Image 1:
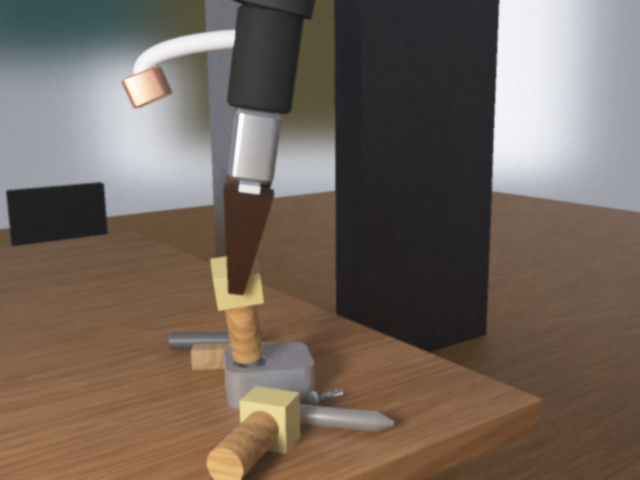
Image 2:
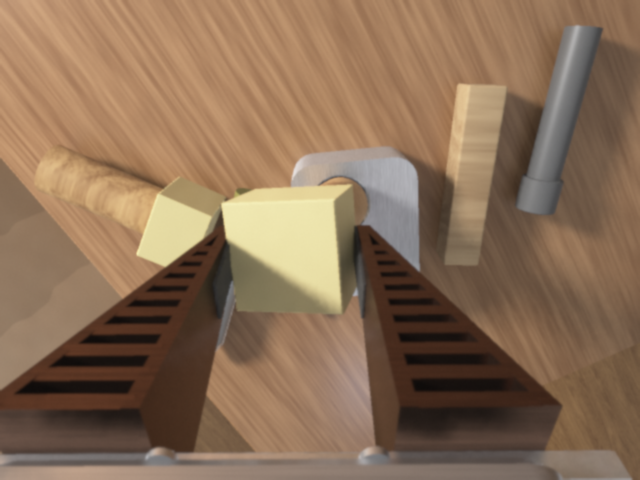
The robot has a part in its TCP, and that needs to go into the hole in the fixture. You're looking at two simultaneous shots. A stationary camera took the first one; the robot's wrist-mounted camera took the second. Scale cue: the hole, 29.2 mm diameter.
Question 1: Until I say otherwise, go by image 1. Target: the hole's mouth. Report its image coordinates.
[250, 361]

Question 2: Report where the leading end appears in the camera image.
[247, 354]

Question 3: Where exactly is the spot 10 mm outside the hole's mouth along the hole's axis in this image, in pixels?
[250, 350]

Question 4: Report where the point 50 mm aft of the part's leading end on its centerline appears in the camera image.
[240, 304]

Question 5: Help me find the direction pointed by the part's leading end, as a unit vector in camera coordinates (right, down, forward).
[0.08, 0.88, 0.46]

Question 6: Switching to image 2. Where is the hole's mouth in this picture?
[340, 204]

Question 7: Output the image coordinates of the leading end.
[341, 204]

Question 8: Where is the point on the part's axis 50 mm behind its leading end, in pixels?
[314, 229]

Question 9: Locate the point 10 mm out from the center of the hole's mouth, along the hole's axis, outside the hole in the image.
[341, 210]

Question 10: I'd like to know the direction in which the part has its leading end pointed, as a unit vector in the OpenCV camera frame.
[0.26, -0.27, 0.93]

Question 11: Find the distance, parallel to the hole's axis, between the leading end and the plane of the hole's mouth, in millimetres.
6.8 mm

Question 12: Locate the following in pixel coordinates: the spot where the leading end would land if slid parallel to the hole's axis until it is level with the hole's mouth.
[340, 200]

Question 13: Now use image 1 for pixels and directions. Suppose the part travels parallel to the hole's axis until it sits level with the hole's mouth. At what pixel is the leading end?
[248, 361]

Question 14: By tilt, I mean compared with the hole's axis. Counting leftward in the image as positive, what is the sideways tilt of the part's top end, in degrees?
5.5°

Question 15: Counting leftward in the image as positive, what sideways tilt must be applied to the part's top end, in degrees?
-5.5°

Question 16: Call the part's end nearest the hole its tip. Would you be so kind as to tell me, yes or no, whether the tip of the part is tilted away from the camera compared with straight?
Yes

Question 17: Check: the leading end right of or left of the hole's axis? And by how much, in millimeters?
left, 2.2 mm
